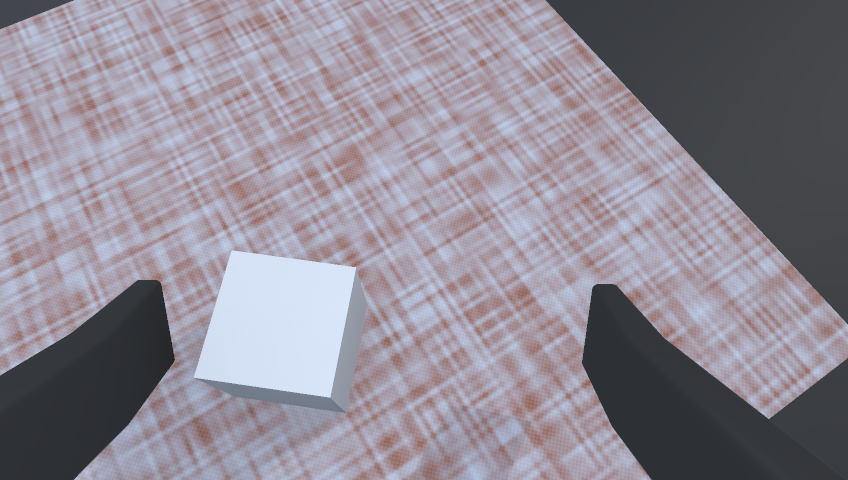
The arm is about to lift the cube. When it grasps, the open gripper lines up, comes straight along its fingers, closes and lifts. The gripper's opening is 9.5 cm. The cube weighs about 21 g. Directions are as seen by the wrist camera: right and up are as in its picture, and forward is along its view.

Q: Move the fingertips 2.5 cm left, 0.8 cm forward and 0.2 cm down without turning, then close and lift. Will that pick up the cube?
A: Yes

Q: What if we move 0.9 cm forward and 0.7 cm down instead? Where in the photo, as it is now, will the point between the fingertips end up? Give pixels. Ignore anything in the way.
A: [381, 348]

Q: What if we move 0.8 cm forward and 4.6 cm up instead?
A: [381, 130]

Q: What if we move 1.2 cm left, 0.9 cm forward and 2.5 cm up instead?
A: [333, 215]

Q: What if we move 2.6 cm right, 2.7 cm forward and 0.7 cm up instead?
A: [482, 285]
